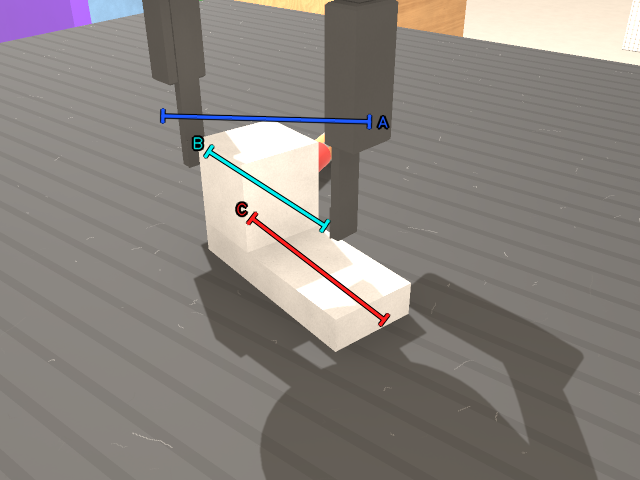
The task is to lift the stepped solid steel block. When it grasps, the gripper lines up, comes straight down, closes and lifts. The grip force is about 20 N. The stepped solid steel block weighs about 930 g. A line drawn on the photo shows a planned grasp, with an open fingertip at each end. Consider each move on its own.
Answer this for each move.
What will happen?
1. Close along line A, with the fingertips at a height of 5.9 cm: The fingers miss it, and close on air.
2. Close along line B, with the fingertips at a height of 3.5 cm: It's held firmly, and lifts cleanly.
